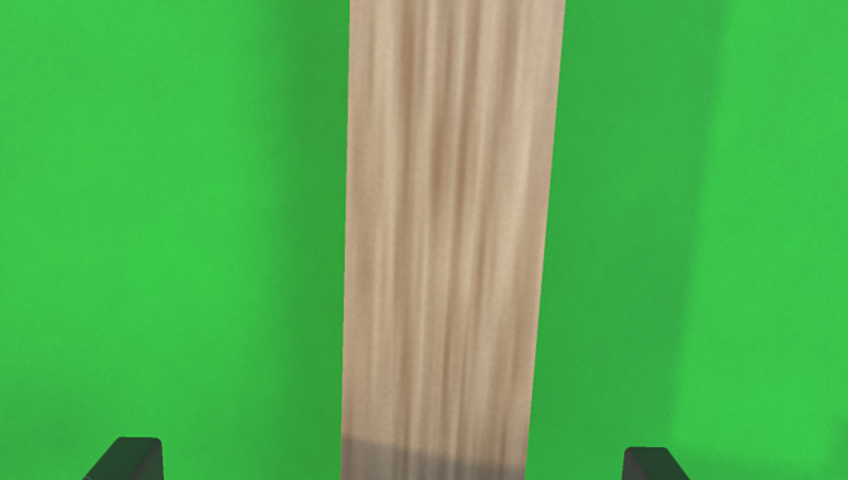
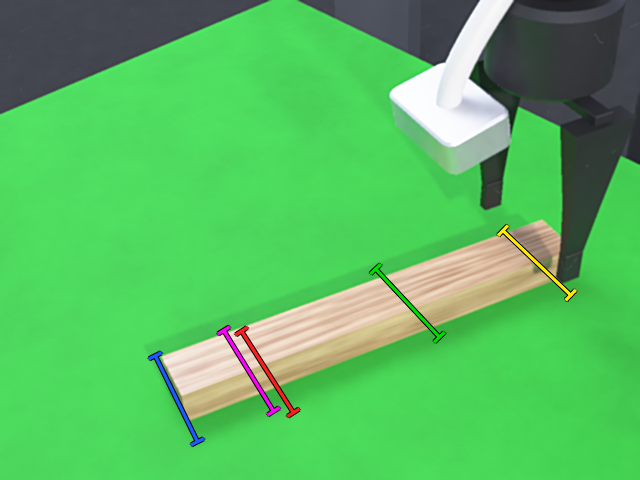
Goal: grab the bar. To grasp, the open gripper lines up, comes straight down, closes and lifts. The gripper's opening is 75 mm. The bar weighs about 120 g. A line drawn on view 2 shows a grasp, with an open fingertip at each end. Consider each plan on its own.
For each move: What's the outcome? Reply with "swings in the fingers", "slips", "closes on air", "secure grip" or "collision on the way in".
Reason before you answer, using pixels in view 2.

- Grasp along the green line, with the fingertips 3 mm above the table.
Open fingertips: (375, 269) and (439, 337)
Way in: clear.
The fingers overlap it by 19 mm from their tips.
Width at the pads: 33 mm
Once gripped, the pads press on it head-on.
Weight: about 120 g
Center of mass: (377, 312), 26 mm horizontally from the middle of where it's gripped
The pads can hold that.
Answer: secure grip

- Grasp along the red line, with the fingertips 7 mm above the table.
Open fingertips: (241, 331) and (293, 412)
Way in: clear.
The fingers overlap it by 15 mm from their tips.
Width at the pads: 34 mm
Once gripped, the pads press on it head-on.
Weight: about 120 g
Center of mass: (377, 312), 80 mm horizontally from the middle of where it's gripped
The pads can hold that.
Answer: secure grip
